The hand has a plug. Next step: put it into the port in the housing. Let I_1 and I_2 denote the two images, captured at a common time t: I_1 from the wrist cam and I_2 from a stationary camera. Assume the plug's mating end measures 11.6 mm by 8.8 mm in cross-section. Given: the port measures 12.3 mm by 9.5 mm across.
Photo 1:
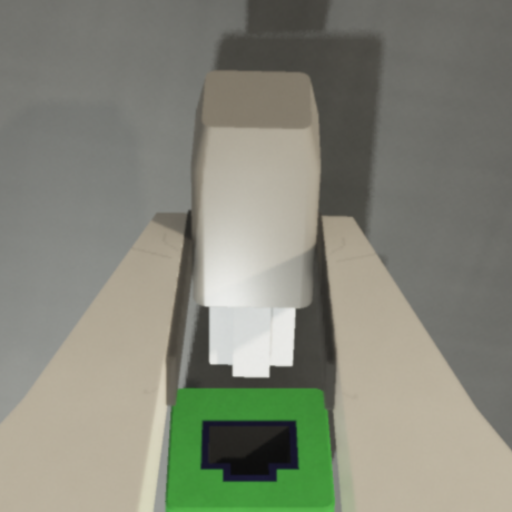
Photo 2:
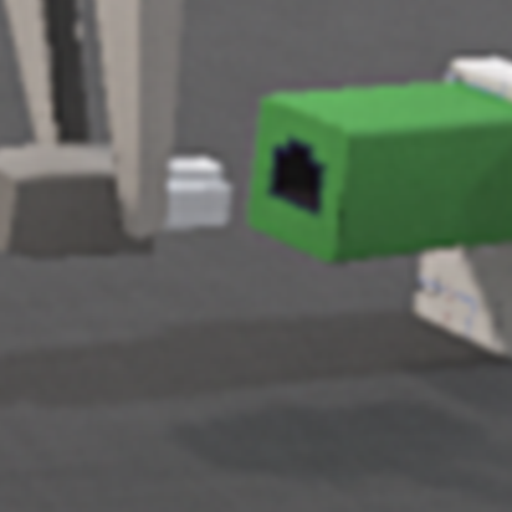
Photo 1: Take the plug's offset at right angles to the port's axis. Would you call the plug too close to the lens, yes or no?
No
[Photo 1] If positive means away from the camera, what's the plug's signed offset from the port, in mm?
+1.3 mm
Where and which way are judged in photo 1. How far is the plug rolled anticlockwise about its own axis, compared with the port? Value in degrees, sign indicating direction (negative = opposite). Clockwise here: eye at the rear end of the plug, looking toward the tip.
-2
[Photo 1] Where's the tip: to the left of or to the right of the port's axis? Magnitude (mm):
0.0 mm
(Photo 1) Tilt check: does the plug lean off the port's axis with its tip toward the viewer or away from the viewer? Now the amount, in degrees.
away, 3°
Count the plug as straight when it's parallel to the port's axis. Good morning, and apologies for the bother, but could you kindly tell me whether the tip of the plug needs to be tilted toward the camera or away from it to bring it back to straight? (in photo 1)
Toward
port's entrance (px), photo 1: [249, 444]
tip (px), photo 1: [251, 348]
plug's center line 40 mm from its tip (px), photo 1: [256, 123]
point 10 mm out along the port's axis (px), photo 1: [250, 397]
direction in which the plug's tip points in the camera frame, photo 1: [-0.02, 0.81, 0.58]
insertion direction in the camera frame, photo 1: [-0.02, 0.84, 0.54]
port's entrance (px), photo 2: [296, 179]
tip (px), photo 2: [209, 195]
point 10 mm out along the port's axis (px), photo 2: [250, 184]
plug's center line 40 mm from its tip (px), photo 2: [9, 203]
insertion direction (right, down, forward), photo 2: [0.85, -0.09, 0.51]
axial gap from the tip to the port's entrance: 18.5 mm
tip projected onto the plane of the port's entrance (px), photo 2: [295, 187]
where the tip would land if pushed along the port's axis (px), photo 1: [249, 437]
